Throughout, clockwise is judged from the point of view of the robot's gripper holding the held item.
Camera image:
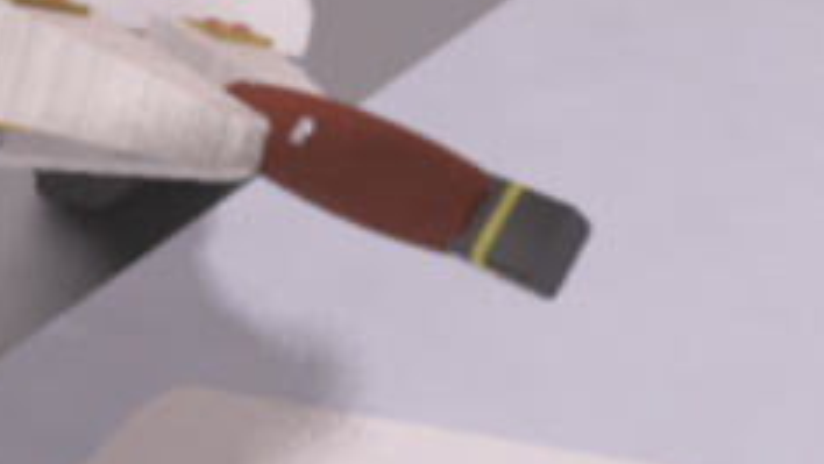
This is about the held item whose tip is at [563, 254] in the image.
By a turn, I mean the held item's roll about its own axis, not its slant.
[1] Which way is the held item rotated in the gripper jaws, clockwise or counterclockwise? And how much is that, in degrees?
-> 24.3 deg counterclockwise
